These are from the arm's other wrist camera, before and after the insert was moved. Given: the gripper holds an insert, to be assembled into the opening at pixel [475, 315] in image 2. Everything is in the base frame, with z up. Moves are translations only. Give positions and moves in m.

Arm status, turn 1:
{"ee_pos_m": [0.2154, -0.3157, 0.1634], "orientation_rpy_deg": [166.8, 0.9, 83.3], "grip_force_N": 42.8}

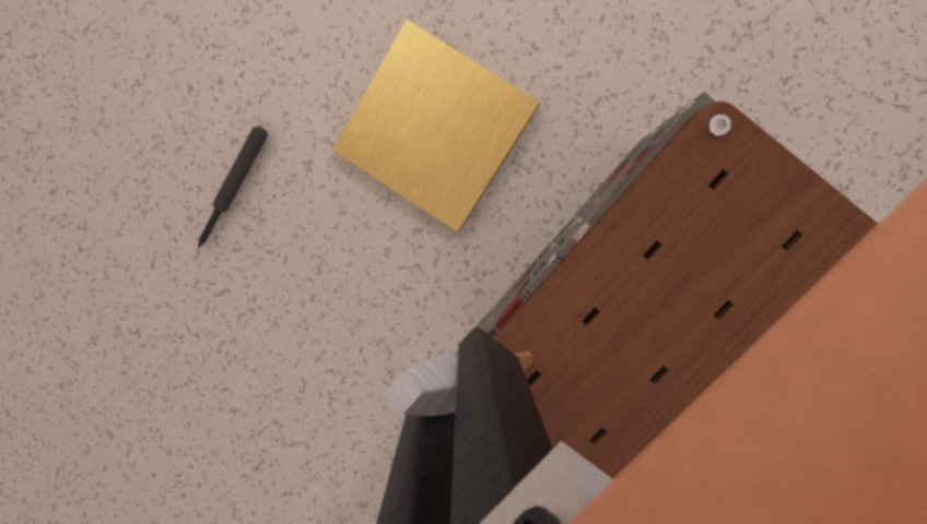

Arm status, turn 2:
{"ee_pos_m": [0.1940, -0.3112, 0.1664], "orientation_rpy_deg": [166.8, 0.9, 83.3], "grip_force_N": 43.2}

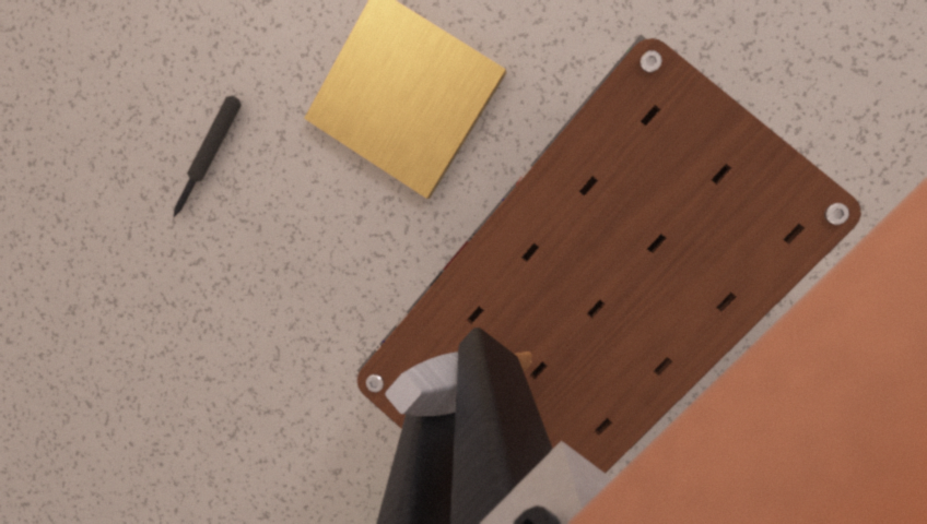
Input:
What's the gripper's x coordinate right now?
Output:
0.1940 m

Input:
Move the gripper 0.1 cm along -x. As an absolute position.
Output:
[0.1930, -0.3112, 0.1664]

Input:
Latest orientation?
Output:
[166.8, 0.9, 83.3]
